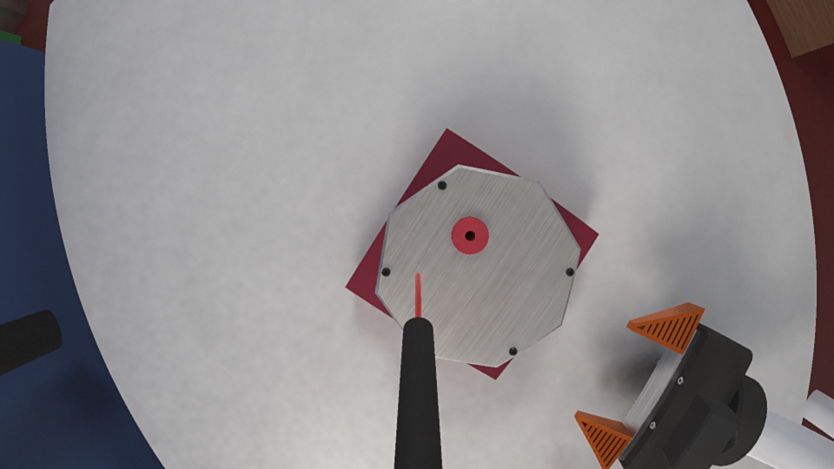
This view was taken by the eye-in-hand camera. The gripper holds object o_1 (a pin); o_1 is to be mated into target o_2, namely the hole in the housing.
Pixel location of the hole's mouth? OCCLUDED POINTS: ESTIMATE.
(470, 236)

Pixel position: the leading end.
(418, 272)

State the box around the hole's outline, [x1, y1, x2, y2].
[465, 231, 475, 241]

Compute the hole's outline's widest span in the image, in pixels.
10 px

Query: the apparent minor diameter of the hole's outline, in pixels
10 px

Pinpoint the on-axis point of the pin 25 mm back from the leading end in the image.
(418, 303)

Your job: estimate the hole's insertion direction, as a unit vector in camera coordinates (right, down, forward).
[0.06, -0.09, 0.99]

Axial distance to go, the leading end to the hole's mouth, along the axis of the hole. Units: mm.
Can't tell exactly from nearly end-on: about 36 to 54 mm. A look from the side would settle it.

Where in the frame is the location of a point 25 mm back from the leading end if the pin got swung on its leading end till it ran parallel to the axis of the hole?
(413, 289)

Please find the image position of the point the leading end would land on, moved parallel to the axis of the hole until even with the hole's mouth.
(423, 256)

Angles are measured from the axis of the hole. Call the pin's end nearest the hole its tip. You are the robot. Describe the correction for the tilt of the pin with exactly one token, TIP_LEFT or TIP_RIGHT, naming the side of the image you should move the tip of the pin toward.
TIP_RIGHT

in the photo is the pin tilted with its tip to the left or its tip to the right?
left

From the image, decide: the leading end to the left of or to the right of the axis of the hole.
left

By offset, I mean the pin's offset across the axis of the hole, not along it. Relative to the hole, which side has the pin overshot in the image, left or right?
Left

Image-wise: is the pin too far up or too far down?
Too far down

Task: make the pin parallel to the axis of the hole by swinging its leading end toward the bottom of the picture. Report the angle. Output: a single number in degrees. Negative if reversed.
11.5

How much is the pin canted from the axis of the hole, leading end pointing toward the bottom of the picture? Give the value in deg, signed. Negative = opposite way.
-11.5

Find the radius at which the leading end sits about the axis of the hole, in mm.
25 mm

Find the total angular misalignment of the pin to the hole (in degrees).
12.0 deg
